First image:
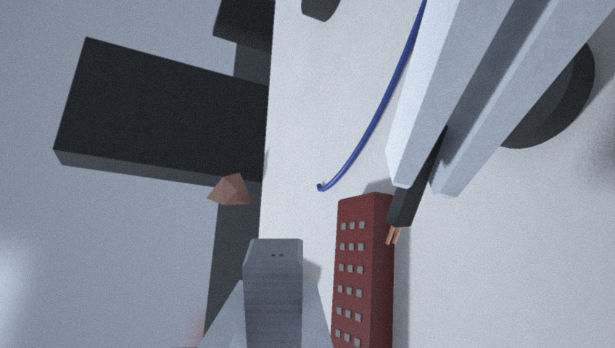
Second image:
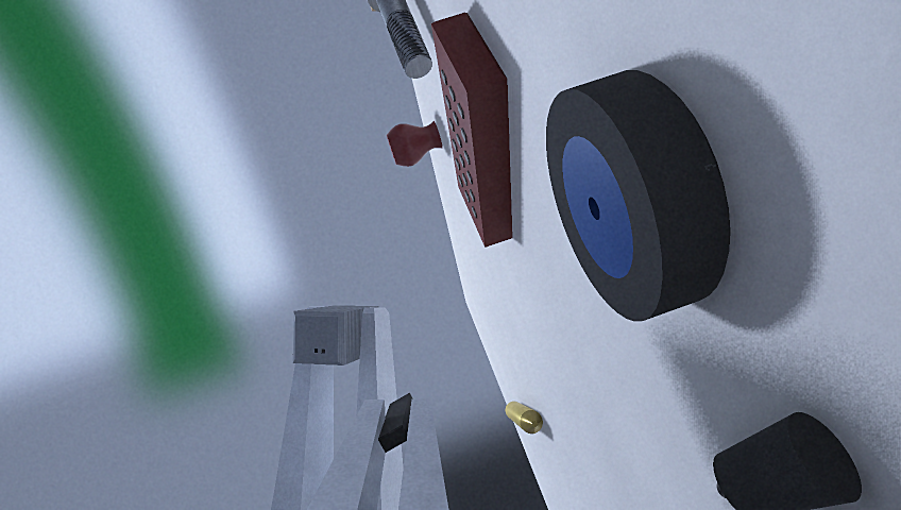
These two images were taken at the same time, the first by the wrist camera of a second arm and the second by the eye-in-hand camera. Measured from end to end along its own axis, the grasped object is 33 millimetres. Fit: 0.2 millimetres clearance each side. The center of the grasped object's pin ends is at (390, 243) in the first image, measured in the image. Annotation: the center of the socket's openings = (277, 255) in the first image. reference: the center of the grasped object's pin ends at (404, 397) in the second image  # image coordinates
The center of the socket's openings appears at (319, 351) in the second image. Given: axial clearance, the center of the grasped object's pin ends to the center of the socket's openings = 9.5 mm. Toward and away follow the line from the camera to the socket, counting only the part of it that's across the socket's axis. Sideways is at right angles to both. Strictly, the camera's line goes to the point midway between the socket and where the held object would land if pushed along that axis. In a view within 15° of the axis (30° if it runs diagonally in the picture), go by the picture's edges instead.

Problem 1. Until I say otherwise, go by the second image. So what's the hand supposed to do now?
Tilt the grasped object's tail end 7° up in the image and 12° away from the camera, pivoting on its tip. Twist it 29° clockwise, as seen from its tail end. Shift the grasped object 23.1 mm up in the image and 23.3 mm away from the camera. Then guide it straight in.

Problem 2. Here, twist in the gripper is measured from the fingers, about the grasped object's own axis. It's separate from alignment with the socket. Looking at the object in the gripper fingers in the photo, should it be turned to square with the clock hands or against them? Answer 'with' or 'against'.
with
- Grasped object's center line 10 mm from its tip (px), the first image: (402, 210)
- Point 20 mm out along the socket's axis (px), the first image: (275, 192)
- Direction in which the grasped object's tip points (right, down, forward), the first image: [-0.24, 0.92, 0.31]
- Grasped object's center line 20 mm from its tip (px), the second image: (398, 419)
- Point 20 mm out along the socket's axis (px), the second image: (284, 361)
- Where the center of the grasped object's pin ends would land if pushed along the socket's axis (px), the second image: (414, 390)
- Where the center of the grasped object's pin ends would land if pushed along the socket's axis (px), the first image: (388, 274)
